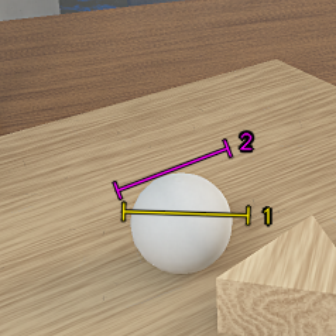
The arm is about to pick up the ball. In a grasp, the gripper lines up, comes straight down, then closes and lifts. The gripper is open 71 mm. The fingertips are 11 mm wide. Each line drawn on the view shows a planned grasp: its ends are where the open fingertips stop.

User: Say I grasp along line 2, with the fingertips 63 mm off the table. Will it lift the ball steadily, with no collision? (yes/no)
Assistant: no
